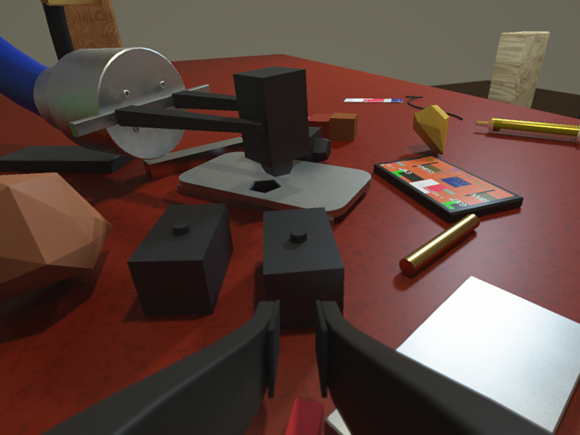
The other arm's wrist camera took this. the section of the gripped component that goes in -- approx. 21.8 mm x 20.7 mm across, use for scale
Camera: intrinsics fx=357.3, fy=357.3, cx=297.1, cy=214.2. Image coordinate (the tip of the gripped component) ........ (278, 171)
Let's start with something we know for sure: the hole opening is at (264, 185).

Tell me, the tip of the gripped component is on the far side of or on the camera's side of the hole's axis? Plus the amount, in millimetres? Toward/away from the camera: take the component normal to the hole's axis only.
Camera's side, 11.0 mm
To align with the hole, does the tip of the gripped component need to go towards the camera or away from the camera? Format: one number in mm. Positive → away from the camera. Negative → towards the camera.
11.0
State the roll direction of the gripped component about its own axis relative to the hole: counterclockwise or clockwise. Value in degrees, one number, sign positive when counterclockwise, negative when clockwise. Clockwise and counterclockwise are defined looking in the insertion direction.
-19
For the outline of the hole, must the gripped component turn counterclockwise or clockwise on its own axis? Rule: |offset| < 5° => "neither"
Counterclockwise
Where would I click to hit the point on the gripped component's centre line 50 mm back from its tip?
(271, 96)
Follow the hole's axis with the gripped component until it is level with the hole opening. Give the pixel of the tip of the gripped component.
(280, 191)
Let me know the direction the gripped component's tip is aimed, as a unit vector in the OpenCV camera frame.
[0.07, 0.87, 0.50]
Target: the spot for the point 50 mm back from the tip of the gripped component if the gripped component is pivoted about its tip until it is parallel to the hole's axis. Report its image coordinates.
(273, 95)
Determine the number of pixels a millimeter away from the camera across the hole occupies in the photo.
0.5
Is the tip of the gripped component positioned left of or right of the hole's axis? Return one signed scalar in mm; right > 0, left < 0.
10.9
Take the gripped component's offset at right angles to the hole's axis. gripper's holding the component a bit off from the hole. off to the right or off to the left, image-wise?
to the right
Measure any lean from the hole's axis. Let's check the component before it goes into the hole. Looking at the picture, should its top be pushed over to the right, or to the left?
Right
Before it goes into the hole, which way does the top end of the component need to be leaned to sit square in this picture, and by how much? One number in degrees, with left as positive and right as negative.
-2°
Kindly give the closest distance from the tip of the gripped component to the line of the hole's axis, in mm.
15.5 mm
